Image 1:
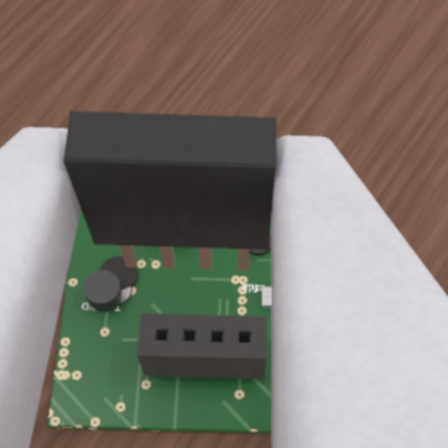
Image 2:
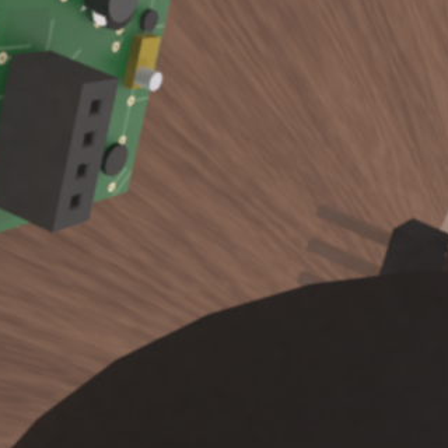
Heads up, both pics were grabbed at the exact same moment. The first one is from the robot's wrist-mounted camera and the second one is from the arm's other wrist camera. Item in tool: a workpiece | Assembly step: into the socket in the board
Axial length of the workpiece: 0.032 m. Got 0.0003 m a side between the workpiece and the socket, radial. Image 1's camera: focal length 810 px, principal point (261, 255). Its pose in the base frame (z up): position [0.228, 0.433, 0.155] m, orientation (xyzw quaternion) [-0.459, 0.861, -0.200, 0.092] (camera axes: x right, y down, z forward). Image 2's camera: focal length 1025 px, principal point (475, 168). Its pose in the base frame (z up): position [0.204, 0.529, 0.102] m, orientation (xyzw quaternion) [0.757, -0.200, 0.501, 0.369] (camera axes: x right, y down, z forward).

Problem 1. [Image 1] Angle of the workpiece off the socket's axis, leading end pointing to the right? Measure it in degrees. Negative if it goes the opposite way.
0
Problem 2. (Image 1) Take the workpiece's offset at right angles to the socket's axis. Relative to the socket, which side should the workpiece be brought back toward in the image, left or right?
Right
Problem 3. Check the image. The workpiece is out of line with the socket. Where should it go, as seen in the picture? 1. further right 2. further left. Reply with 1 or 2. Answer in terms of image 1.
1
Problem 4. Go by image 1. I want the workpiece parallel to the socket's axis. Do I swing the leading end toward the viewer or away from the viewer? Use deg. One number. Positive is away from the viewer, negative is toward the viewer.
-1
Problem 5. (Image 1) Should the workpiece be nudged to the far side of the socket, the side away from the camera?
Yes
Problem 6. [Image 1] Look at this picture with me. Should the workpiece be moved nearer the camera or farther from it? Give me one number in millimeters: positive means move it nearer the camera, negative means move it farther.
-3 mm
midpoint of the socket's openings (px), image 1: (202, 335)
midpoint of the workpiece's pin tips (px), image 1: (187, 263)
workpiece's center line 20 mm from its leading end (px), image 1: (178, 193)
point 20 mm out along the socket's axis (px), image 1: (197, 293)
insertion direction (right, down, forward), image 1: [-0.02, 0.43, 0.90]
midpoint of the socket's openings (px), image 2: (86, 155)
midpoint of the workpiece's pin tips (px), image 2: (305, 260)
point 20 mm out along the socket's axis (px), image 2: (200, 204)
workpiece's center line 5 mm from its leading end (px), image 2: (337, 274)
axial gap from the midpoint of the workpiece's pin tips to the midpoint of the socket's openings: 39 mm
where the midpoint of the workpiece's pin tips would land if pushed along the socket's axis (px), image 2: (70, 157)
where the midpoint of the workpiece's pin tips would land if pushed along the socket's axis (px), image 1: (200, 354)
